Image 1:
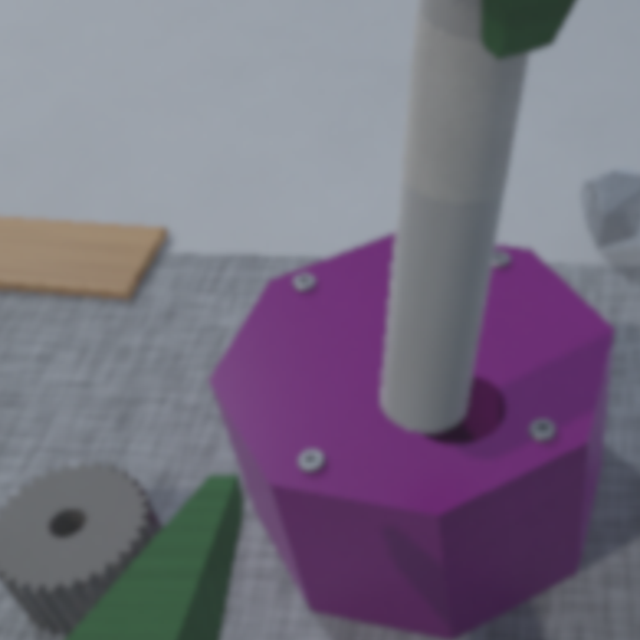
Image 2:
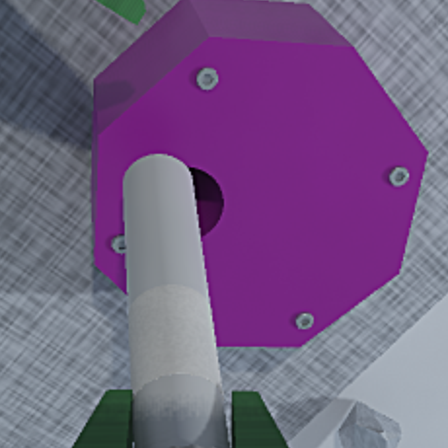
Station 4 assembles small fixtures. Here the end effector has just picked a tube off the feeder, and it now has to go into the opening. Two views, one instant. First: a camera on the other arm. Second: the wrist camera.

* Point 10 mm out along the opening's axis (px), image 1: (455, 370)
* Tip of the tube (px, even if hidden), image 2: (157, 182)
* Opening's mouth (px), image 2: (184, 205)
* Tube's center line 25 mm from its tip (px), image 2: (164, 255)
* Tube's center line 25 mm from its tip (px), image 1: (439, 283)
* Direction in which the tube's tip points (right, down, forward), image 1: [-0.14, 0.70, 0.70]

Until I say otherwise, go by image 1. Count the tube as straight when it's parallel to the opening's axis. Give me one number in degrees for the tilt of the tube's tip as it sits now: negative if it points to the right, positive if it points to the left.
+10°

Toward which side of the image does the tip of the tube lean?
Left
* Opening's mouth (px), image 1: (457, 408)
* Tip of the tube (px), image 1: (423, 406)
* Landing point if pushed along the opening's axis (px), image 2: (152, 159)
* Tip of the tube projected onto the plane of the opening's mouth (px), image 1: (429, 458)
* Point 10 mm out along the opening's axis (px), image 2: (189, 223)

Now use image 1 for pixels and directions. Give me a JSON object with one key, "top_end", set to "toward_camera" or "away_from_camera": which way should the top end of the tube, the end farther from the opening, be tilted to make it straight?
{"top_end": "toward_camera"}

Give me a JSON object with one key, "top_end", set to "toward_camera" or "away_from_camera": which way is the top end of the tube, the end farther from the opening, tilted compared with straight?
{"top_end": "away_from_camera"}

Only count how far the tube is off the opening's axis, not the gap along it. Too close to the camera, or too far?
Too close.

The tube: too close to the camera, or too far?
Too close
